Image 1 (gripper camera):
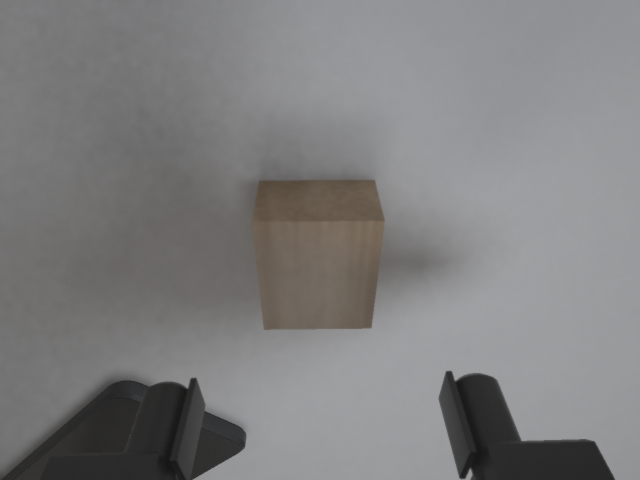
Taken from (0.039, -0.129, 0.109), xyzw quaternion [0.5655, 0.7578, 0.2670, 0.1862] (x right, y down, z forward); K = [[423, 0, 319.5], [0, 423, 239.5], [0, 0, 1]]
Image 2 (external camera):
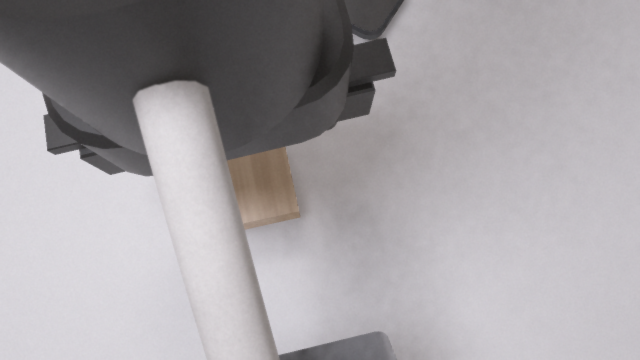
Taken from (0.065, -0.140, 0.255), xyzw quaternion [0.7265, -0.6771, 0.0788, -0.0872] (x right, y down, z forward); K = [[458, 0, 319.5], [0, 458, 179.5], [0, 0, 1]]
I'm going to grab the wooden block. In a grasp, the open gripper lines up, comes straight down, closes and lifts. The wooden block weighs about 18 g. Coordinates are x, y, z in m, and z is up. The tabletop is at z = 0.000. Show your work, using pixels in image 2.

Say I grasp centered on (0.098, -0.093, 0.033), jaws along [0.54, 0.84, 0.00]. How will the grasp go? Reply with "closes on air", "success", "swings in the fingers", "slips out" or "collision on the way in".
Open fingertips: (180, 177) and (280, 253)
Their height above the table: 0.033 m
Way in: clear.
Between the pads: nothing. They close 0.012 m short of it.
Answer: closes on air
